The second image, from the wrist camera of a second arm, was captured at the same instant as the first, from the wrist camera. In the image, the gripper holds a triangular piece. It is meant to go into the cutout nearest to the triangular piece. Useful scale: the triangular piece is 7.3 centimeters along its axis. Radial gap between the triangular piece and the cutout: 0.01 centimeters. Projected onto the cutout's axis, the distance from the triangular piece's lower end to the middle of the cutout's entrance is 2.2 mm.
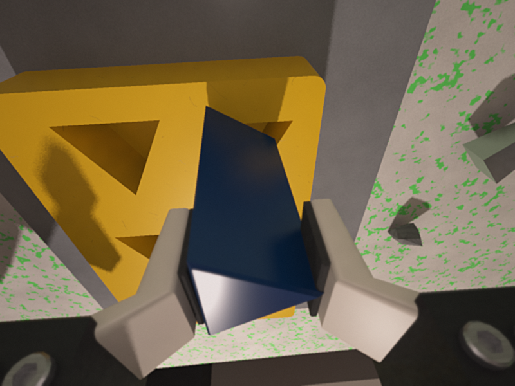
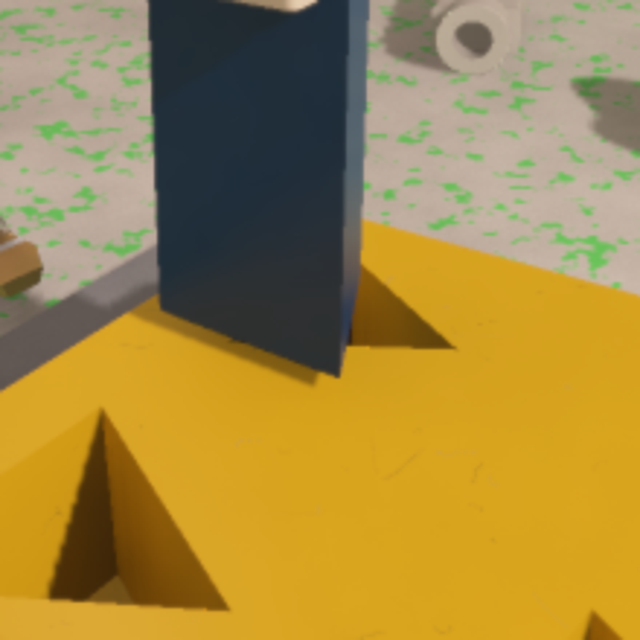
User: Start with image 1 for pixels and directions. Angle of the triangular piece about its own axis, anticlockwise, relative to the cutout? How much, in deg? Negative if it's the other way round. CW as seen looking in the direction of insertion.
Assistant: -32
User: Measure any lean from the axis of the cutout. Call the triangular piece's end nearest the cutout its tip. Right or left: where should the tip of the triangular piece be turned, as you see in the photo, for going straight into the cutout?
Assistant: right
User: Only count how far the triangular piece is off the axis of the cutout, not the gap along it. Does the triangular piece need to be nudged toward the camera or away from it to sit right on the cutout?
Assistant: Away from it
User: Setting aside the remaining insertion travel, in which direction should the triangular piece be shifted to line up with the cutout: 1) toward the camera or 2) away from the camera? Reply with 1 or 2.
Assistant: 2
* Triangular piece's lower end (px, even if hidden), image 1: (232, 139)
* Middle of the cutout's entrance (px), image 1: (255, 142)
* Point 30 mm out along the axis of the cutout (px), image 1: (260, 184)
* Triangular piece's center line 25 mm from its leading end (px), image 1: (234, 173)
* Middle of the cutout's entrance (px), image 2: (345, 313)
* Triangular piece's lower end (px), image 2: (286, 323)
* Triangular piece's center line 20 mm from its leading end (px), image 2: (286, 194)
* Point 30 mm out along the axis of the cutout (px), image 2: (345, 124)
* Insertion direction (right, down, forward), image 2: [0.06, 0.88, 0.48]
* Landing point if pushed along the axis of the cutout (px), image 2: (286, 336)
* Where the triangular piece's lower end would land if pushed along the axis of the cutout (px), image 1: (232, 137)
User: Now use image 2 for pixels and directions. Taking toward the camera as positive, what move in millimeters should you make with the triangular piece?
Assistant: -6.6 mm
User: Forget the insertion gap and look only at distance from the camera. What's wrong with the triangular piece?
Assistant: Too close to the camera.
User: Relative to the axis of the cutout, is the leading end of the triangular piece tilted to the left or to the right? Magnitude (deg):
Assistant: 1° left
